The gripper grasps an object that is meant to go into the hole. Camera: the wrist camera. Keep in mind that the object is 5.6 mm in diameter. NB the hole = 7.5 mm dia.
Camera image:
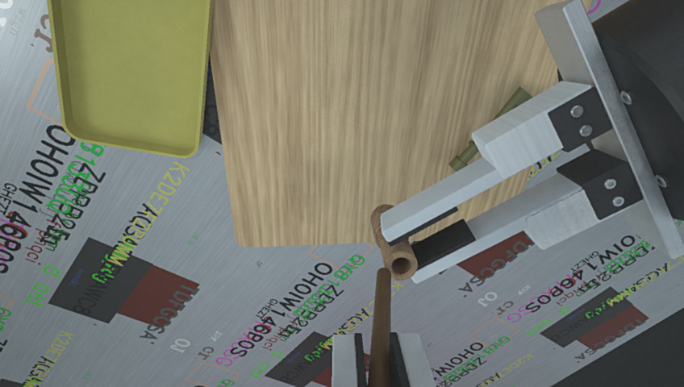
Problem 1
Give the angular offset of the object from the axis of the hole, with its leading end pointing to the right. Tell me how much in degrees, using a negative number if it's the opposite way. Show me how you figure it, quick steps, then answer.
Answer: Leading end at (383, 274)
50 mm back along its center line: (380, 354)
If it were straight, that would be at (404, 366)
The difference has a component of 20.2 px to the left
At about 3.7 px/mm, that's 20.2 / 3.7 = 5.5 mm
Its back end leans asin(5.5 / 50) = 6° that way, so its leading end points to the right
Final answer: 6

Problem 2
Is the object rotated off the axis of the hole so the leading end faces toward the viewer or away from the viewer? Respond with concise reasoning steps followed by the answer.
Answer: Leading end at (383, 274)
50 mm back along its center line: (380, 354)
If it were straight, that would be at (404, 366)
The difference has a component of 15.9 px toward the viewer
At about 3.05 px/mm, that's 15.9 / 3.05 = 5.2 mm
Its back end leans asin(5.2 / 50) = 6° that way, so its leading end points away from the viewer
Final answer: away

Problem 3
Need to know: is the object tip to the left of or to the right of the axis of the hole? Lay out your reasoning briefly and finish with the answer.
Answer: Leading end at (383, 274), hole at (401, 266)
Gap along the axis ≈ 2.7 mm
Pushed straight in, it lands at (383, 270)
Its miss has a component of 18.8 px to the left
Scale that way ≈ 2.53 px/mm
Offset = 18.8 / 2.53 = 7.4 mm
Final answer: left
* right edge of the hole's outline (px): (410, 264)
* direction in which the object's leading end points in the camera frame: [0.12, -0.24, 0.96]
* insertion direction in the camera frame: [-0.01, -0.31, 0.95]
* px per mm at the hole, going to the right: 2.5
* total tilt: 9 deg
